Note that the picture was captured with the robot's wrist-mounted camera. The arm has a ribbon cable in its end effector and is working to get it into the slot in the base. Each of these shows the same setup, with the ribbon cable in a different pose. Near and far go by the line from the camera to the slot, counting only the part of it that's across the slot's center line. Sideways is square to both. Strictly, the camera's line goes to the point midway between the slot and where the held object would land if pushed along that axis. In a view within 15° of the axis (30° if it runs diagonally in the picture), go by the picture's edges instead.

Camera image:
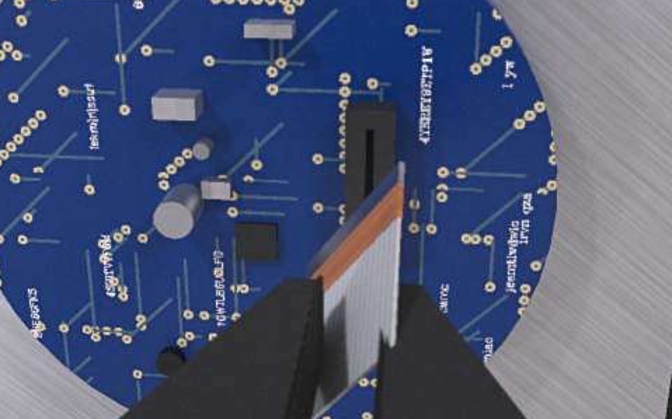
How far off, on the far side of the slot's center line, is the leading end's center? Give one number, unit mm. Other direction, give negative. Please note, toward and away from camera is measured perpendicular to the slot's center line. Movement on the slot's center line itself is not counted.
-7.9

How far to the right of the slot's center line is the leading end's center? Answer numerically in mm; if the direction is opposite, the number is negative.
-2.0

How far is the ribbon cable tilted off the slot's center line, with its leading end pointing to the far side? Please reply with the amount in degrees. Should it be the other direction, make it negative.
-22

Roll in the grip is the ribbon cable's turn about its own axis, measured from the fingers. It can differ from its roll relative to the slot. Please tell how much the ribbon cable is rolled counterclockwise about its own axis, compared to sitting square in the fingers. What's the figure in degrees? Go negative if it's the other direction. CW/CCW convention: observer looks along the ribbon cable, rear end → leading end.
-32

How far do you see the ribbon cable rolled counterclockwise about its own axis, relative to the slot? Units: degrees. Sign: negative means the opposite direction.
-32

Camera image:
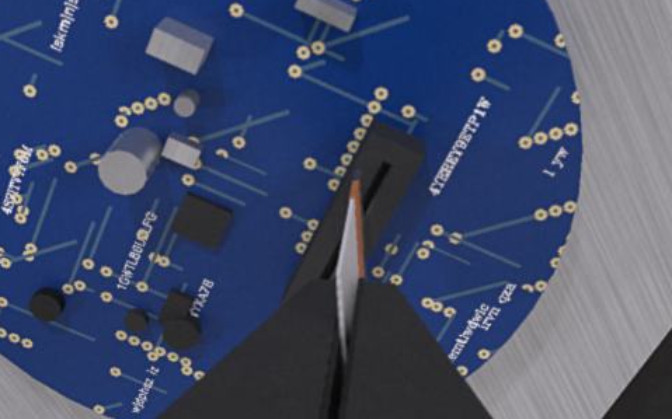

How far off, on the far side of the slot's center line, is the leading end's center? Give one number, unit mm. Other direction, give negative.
1.1

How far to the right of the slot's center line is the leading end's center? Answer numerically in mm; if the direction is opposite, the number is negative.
2.3

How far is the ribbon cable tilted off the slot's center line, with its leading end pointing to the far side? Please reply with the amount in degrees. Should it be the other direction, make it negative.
4

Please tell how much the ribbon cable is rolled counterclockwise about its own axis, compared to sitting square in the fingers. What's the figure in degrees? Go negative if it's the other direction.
3

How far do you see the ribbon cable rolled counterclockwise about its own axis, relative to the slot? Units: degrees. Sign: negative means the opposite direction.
28

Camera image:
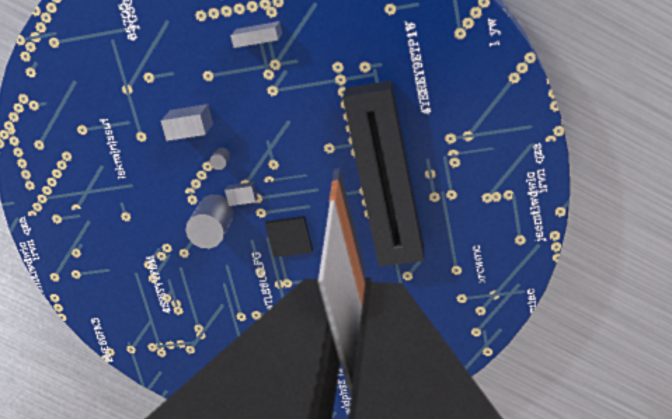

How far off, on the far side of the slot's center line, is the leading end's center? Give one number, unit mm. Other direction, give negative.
-1.5

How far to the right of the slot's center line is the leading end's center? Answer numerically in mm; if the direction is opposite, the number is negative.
-2.5

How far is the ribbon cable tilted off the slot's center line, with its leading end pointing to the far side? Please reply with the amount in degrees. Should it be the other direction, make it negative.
0

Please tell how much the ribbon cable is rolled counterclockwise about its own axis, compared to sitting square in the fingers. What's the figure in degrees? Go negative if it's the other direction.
13

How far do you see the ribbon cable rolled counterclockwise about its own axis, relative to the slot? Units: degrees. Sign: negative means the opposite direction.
1

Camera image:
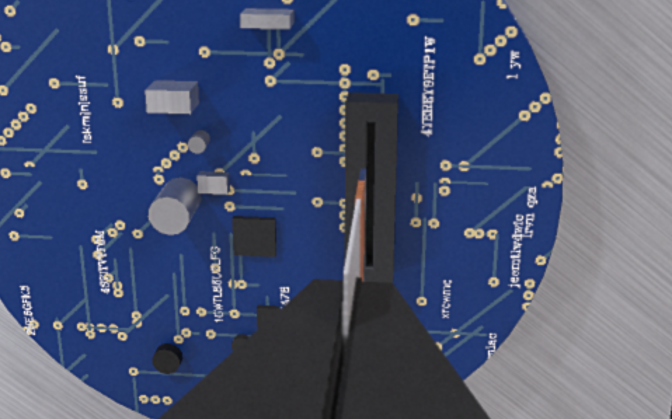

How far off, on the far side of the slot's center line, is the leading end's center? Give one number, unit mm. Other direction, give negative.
0.0

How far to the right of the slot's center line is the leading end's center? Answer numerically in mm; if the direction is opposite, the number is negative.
0.0

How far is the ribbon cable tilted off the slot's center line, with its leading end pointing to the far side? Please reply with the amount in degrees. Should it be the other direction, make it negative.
0

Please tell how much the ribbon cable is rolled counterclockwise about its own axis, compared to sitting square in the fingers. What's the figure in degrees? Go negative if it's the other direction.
0

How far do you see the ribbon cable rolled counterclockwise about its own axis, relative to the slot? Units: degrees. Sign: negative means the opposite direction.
0

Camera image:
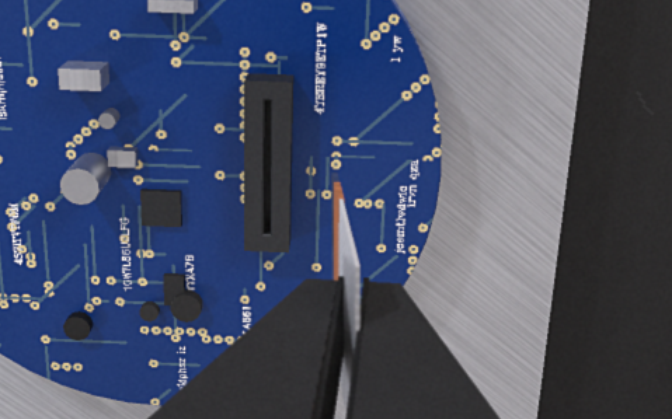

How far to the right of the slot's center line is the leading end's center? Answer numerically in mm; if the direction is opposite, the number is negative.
12.8

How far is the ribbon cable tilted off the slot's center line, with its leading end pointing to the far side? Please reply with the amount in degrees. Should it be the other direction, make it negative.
2

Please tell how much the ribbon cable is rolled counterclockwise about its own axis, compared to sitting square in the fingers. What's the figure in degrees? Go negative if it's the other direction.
0

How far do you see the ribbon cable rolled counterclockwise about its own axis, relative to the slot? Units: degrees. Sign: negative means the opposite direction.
2

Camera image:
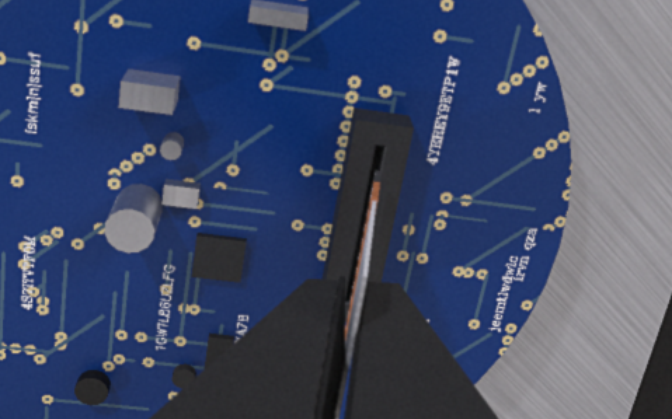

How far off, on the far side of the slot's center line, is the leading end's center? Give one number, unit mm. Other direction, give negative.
2.1

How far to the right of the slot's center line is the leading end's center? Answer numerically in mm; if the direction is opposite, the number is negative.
-0.8

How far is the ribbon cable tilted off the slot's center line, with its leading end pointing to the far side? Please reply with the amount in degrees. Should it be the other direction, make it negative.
3

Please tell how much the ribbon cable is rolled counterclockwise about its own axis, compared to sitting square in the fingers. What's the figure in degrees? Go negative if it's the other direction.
-9

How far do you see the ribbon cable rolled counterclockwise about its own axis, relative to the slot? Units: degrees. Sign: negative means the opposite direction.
0

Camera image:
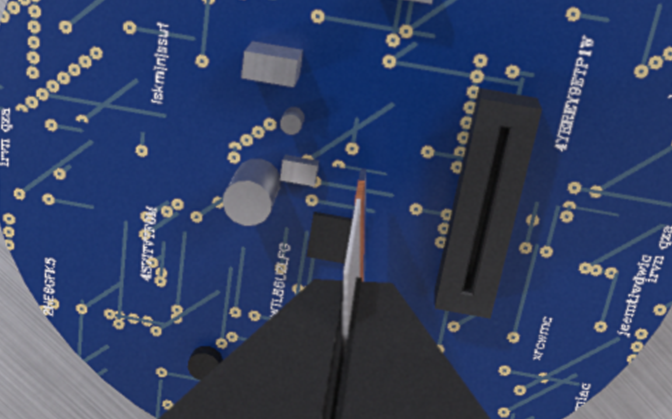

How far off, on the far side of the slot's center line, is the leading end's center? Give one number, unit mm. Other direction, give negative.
5.9

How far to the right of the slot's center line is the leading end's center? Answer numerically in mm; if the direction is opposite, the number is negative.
-17.6

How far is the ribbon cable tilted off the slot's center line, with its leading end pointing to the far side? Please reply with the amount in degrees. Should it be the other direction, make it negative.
0

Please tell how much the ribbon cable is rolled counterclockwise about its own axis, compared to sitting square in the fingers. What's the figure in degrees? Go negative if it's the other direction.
0

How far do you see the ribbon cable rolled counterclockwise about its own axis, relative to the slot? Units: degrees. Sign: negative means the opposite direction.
9

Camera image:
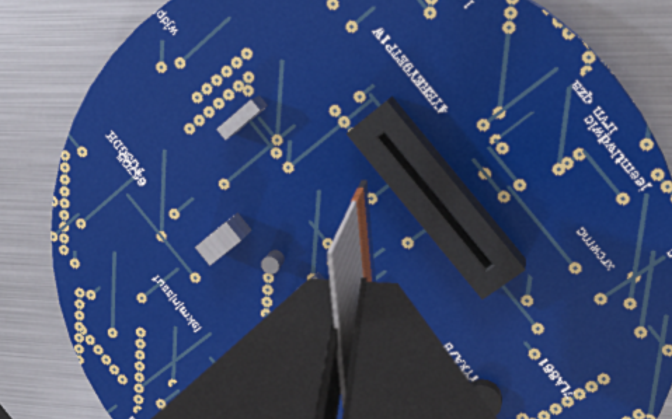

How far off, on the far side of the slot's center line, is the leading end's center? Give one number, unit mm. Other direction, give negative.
9.8

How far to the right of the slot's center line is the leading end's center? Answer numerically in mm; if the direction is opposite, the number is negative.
-4.4

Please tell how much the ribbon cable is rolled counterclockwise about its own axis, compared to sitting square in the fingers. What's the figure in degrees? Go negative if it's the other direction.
6

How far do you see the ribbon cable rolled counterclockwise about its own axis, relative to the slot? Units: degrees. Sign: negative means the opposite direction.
-35
